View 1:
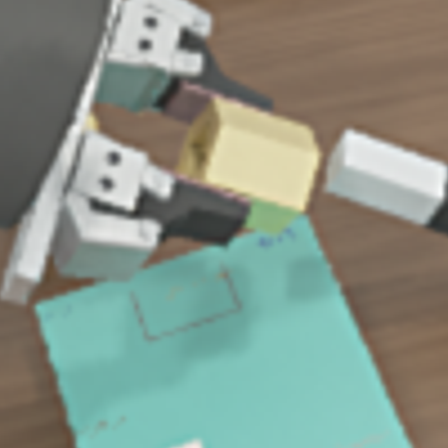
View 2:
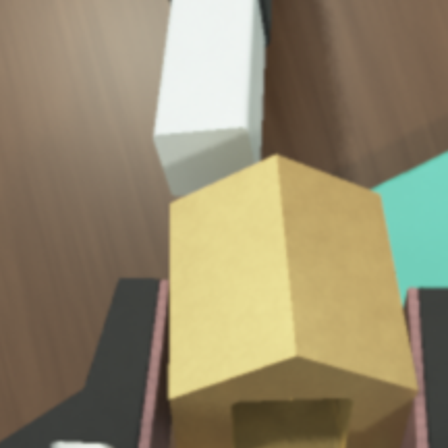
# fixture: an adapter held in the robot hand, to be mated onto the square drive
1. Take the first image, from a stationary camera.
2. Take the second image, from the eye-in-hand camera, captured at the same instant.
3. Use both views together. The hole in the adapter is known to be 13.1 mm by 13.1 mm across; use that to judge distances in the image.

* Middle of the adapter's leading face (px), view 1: (294, 182)
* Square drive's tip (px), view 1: (336, 160)
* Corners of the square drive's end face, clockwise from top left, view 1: (348, 129), (345, 163), (325, 191), (328, 157)
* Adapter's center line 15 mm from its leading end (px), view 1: (244, 166)
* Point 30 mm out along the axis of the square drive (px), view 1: (236, 124)
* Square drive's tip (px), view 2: (207, 163)
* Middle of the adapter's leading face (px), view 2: (273, 236)
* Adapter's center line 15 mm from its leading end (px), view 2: (281, 329)
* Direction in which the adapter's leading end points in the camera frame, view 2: [0.00, -0.80, 0.60]
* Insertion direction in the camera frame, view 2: [0.08, -0.83, 0.55]
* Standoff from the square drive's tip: 10 mm
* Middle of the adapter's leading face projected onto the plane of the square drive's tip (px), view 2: (274, 180)
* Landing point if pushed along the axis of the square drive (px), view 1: (327, 193)
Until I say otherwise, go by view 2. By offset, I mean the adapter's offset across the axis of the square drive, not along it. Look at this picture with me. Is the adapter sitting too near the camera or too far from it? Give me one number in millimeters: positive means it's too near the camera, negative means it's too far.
-3 mm
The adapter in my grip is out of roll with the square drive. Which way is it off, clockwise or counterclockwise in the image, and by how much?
Clockwise, by 8.3°.
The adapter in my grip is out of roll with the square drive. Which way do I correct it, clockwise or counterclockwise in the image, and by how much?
Counterclockwise, by 8.3°.
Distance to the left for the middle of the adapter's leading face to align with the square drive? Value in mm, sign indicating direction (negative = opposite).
9
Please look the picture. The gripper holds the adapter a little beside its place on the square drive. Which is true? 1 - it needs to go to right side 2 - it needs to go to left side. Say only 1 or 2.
2
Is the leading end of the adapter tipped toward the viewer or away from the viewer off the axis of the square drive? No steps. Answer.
Away
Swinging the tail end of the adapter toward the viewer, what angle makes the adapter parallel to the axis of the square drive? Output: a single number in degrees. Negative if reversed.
-3.6
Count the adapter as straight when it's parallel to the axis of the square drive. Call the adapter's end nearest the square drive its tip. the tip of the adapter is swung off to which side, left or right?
left
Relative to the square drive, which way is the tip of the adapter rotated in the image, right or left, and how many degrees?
Left, 4.8 degrees
